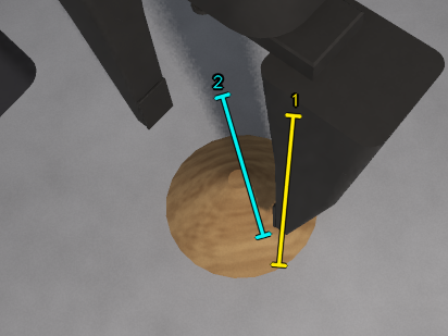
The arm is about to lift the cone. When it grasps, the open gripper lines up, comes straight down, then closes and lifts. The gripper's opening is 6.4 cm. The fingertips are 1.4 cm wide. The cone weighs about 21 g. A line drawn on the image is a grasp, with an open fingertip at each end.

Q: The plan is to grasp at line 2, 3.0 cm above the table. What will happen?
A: The fingers miss it, and close on air.
